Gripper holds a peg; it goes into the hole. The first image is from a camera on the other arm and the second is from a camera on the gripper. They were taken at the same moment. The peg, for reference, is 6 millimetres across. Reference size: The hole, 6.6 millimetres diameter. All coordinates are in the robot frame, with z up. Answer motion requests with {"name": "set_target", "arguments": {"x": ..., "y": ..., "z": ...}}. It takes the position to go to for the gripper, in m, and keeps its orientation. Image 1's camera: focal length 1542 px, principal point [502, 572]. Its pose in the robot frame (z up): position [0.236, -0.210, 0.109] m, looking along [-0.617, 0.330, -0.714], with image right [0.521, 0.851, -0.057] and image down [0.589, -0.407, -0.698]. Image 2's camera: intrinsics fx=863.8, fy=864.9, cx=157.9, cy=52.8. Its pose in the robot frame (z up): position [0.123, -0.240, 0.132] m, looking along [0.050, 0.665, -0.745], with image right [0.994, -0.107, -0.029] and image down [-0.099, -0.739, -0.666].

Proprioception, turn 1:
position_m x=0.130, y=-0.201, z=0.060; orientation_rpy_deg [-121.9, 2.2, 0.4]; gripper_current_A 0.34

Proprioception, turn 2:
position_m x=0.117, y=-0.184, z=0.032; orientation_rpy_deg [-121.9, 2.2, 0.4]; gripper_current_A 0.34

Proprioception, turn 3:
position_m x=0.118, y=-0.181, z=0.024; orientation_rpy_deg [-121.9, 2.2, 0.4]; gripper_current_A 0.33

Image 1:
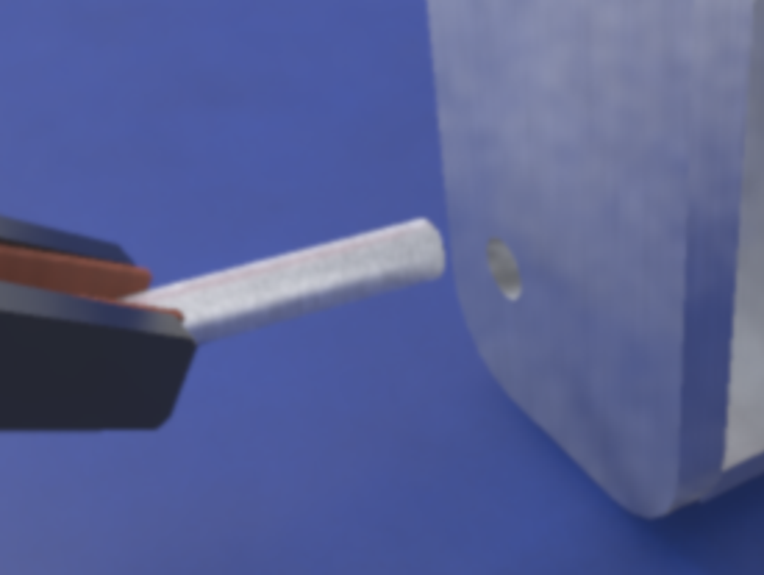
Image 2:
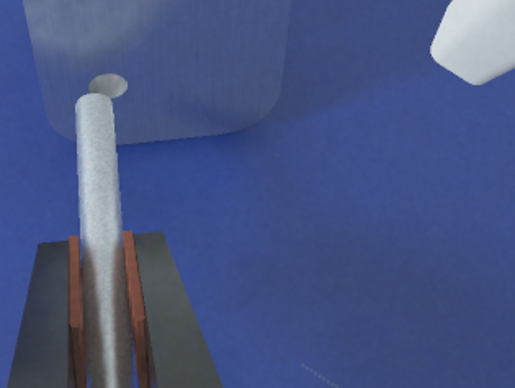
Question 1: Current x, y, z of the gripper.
x=0.118, y=-0.181, z=0.024

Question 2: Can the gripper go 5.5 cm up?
{"name": "set_target", "arguments": {"x": 0.118, "y": -0.181, "z": 0.079}}

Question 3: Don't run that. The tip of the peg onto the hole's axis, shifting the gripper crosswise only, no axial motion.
{"name": "set_target", "arguments": {"x": 0.121, "y": -0.181, "z": 0.020}}
